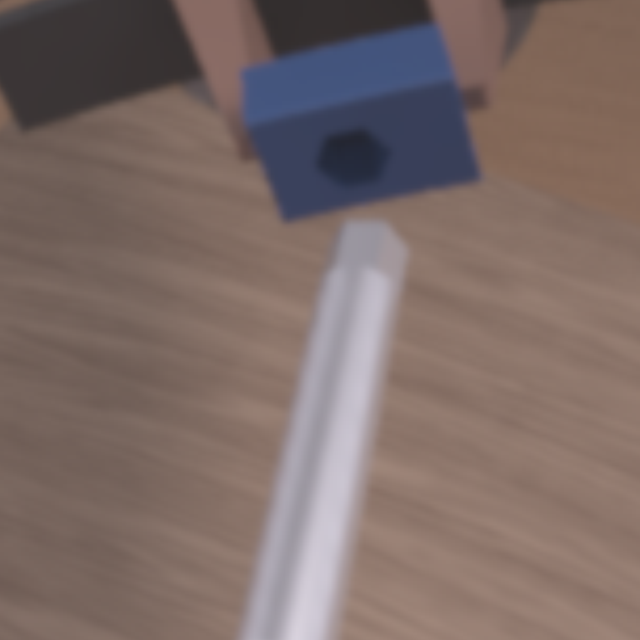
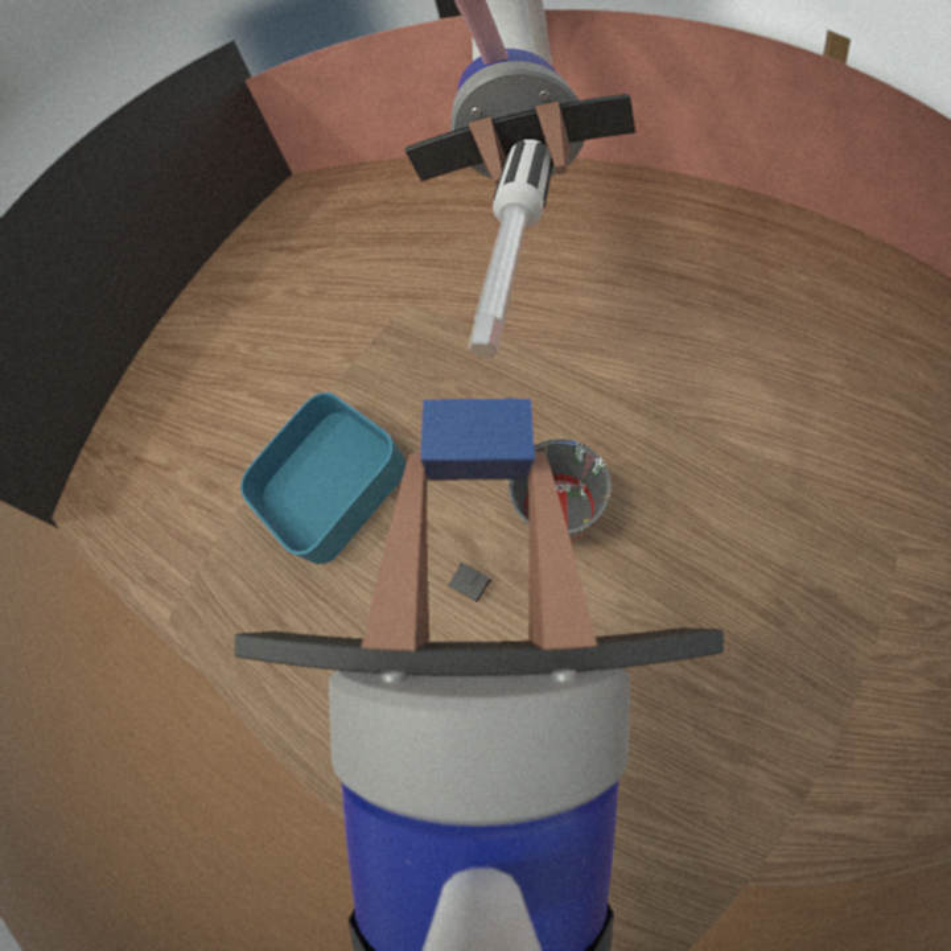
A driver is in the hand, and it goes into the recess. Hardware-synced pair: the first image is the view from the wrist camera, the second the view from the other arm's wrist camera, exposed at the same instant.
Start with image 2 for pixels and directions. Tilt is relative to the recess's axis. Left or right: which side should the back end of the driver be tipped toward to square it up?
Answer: Left
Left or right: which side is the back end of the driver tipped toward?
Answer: Right
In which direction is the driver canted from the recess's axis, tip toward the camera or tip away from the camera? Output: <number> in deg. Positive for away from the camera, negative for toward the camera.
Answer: -1
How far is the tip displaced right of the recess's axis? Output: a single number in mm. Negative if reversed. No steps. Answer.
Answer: 0
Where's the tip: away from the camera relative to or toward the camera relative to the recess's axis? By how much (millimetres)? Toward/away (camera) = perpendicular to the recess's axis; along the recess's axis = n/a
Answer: 0 mm
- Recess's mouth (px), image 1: (352, 158)
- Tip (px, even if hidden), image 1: (368, 245)
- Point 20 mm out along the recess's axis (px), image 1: (366, 243)
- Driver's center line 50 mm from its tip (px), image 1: (303, 562)
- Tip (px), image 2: (482, 350)
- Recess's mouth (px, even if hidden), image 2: (484, 413)
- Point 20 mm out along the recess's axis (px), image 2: (483, 350)
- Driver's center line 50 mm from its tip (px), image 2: (510, 238)
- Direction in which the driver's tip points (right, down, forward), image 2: [-0.20, 0.93, -0.30]
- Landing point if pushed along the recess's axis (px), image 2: (483, 414)
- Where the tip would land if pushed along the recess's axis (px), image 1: (354, 159)
